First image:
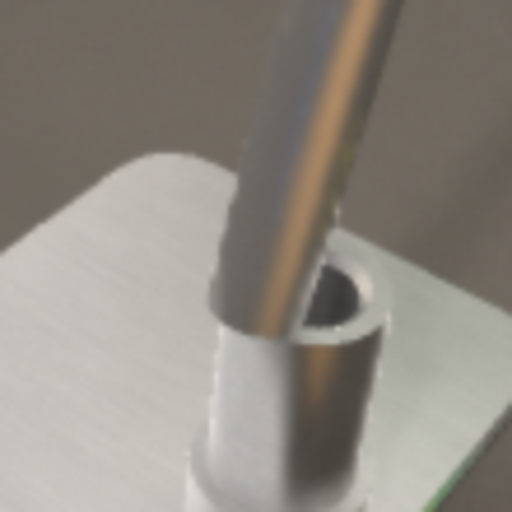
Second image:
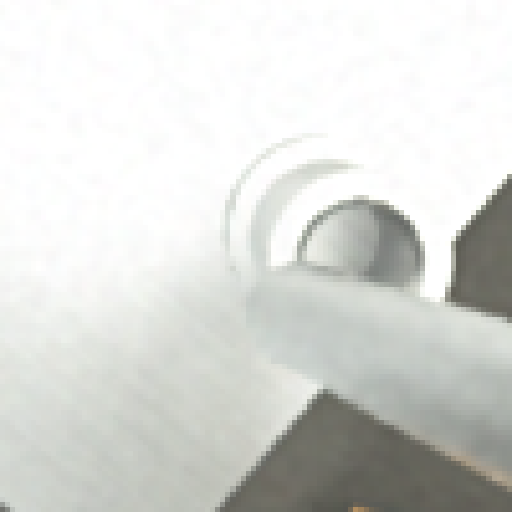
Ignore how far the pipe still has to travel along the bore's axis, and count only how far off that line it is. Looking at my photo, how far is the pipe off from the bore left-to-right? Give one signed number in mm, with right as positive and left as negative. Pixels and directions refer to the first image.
-5.1 mm

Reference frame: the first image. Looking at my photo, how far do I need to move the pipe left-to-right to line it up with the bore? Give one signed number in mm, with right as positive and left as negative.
+5.1 mm

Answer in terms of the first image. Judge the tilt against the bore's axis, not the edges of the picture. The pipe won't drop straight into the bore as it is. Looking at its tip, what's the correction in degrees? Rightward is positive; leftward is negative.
+7°

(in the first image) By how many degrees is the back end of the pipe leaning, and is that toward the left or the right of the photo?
7°, toward the right.

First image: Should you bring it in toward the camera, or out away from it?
Out away from it

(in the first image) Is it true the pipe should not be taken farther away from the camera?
No

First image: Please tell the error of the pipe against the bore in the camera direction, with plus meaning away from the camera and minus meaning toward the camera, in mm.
-5.9 mm

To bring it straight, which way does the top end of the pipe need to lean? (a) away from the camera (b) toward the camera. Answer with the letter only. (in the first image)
b
